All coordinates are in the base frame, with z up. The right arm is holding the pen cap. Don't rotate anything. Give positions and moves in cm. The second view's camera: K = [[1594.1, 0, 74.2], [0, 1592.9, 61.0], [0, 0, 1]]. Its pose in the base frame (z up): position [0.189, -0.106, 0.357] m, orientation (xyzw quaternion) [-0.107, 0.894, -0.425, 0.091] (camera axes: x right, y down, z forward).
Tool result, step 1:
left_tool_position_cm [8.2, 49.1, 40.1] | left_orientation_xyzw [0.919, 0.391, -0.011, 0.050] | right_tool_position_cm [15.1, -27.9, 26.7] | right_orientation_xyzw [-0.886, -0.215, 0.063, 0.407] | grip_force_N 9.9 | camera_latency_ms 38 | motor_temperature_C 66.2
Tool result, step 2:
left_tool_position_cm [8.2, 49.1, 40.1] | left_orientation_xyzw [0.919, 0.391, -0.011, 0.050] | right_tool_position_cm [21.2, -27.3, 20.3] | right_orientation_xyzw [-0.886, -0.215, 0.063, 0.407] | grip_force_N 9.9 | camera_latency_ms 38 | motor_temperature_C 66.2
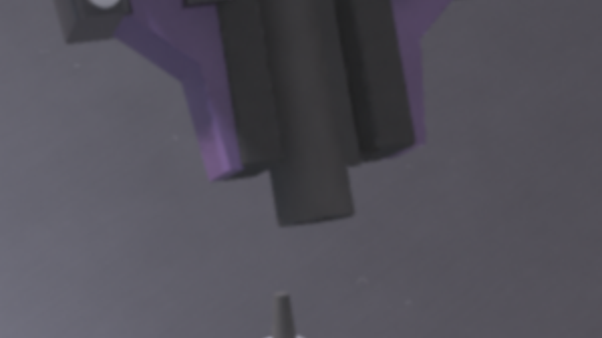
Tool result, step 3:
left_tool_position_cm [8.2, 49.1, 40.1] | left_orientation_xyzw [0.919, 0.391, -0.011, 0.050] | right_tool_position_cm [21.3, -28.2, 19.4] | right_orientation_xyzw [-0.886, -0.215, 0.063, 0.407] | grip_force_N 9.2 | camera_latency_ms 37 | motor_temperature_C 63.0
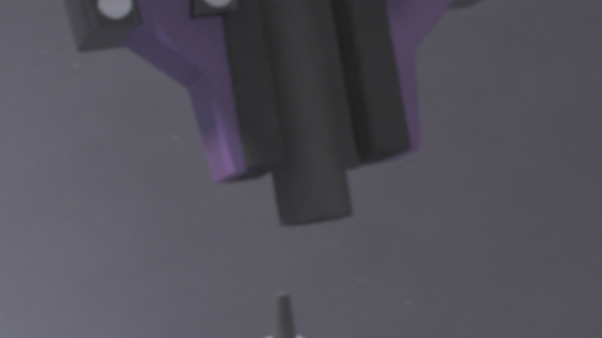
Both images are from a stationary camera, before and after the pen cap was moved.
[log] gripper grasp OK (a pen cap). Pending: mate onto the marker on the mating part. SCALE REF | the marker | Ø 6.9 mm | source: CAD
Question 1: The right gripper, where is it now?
[21.3, -28.2, 19.4]

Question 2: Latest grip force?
9.2 N

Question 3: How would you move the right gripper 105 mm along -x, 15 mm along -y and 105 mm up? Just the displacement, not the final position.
[-10.5, -1.5, 10.5]
